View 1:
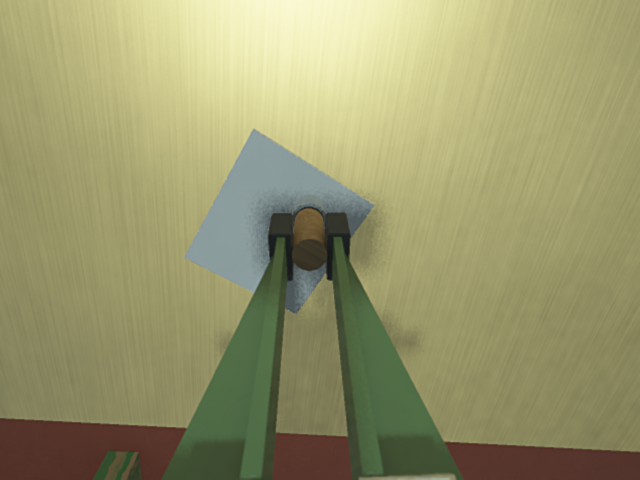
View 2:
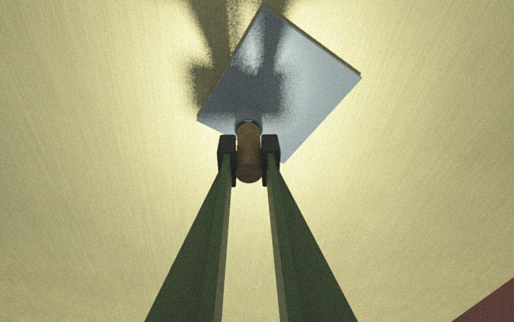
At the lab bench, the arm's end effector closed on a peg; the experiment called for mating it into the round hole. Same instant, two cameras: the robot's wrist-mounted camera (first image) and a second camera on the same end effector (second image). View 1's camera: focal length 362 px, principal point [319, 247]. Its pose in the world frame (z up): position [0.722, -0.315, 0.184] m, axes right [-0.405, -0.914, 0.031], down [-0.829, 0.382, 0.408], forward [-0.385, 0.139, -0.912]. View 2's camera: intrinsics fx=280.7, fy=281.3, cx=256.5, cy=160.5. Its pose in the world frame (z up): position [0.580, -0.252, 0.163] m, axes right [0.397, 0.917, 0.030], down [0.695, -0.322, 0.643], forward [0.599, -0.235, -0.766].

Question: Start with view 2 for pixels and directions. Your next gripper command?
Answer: It's lined up and straight, so guide it straight in.
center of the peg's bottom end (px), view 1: [309, 222]
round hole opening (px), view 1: [309, 220]
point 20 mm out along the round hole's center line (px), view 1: [309, 236]
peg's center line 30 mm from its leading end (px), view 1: [309, 247]
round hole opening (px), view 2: [248, 130]
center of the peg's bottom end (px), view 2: [248, 132]
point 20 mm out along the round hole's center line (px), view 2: [248, 150]
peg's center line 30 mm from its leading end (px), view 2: [248, 164]
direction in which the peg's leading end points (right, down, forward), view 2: [-0.03, -0.64, 0.77]
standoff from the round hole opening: 2.3 mm
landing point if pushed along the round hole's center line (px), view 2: [248, 130]
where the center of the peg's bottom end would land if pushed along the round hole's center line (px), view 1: [308, 220]
